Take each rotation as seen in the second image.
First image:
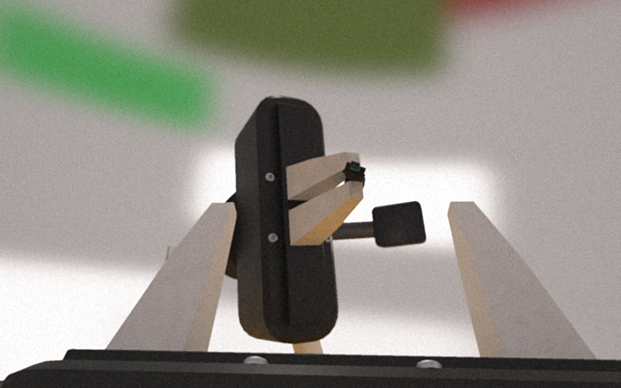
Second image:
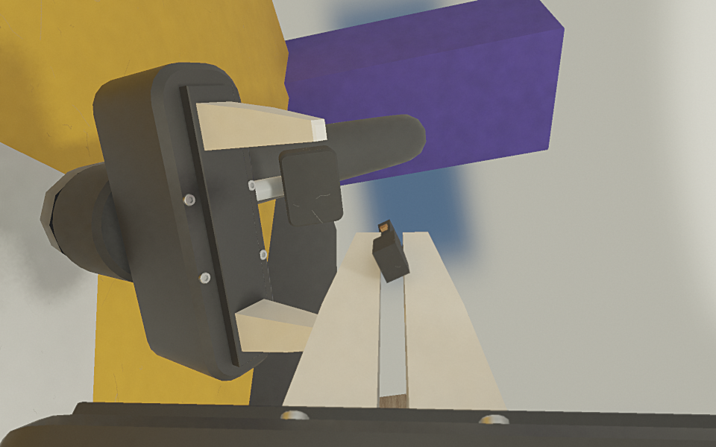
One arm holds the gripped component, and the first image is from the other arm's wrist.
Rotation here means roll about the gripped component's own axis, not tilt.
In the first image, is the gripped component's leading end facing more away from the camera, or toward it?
toward

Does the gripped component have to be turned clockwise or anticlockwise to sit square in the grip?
clockwise

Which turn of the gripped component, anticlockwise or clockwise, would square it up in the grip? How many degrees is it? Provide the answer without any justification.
clockwise, 25°
